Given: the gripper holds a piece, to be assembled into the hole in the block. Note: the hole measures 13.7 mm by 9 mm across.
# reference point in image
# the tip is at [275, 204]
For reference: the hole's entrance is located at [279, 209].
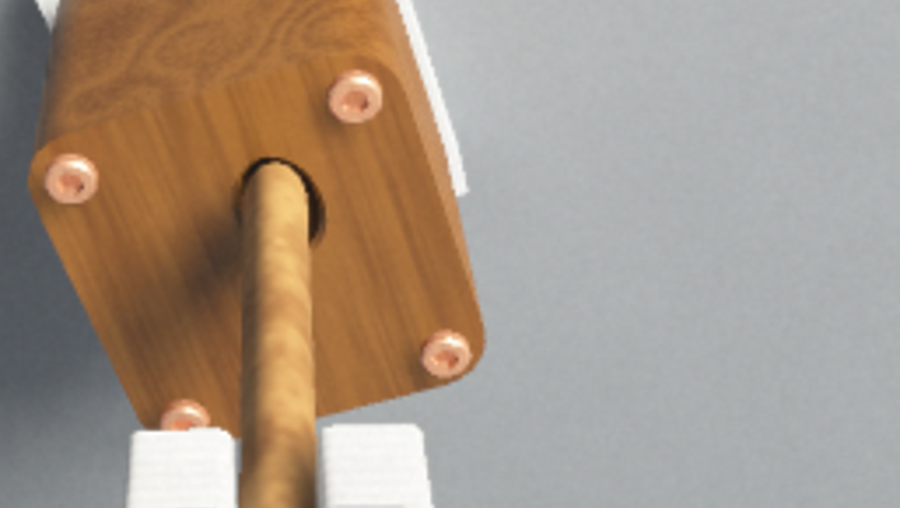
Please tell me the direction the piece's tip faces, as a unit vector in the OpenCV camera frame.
[0.03, -0.52, 0.85]
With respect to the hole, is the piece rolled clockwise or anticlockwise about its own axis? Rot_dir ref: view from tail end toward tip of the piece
Clockwise
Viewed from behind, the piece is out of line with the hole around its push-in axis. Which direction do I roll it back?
Counterclockwise
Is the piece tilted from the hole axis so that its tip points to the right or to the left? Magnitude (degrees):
1° right
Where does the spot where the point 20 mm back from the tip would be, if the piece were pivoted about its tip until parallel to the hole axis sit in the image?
[281, 312]
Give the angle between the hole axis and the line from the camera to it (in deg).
35
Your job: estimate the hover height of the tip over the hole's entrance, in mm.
1
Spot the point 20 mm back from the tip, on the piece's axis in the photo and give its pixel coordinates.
[276, 314]
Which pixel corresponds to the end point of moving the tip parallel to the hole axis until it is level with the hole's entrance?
[275, 198]
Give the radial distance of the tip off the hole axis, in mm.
2
